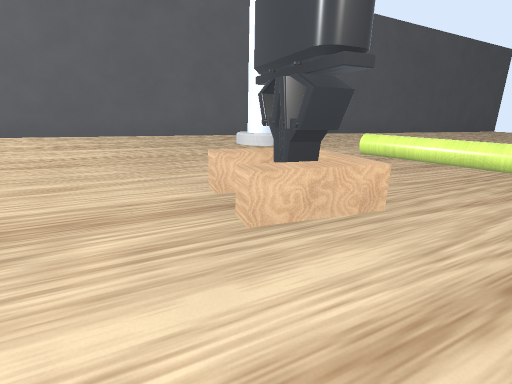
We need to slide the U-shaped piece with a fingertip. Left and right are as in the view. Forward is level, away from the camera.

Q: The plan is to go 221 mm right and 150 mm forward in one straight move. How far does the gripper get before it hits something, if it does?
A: About 9 mm
